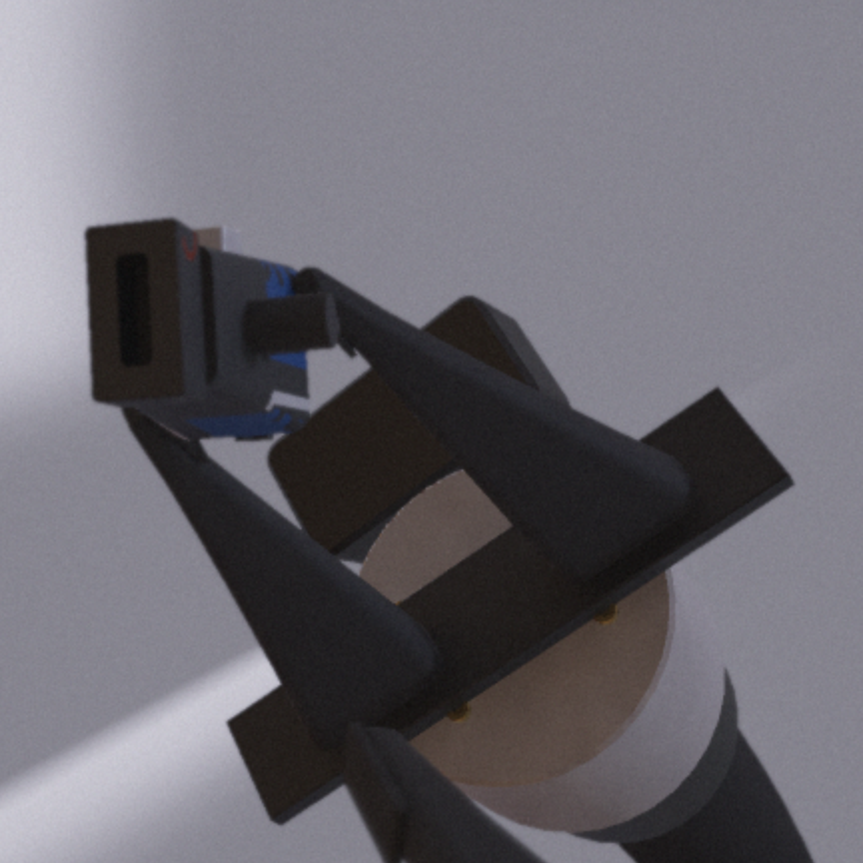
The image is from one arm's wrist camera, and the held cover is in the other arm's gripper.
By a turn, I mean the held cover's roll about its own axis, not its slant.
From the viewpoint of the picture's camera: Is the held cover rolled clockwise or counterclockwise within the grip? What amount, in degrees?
clockwise, 31°

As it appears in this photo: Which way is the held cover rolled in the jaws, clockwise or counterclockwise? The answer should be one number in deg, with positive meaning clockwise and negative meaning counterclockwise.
+31

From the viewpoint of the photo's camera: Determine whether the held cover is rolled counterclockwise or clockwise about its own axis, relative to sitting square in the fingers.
clockwise

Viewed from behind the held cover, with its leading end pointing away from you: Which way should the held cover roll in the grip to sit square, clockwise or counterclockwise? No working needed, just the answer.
clockwise
